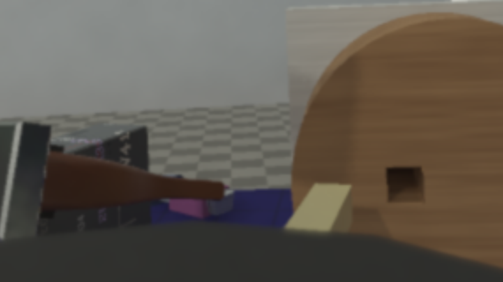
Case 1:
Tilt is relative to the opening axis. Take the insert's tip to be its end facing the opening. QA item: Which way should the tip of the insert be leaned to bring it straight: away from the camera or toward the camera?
The tip should be leaned 3° toward the camera.
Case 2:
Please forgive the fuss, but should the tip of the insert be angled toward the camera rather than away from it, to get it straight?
Yes
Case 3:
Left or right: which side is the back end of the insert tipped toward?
Left
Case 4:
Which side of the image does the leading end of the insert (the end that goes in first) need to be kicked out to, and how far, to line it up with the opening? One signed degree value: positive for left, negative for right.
7°
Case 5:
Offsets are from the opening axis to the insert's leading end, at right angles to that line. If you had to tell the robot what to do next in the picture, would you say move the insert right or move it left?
I'd say move it right.
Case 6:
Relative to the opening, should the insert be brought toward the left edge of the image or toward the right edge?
It should be brought toward the right edge.
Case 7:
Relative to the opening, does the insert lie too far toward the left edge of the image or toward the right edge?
It lies too far toward the left edge.
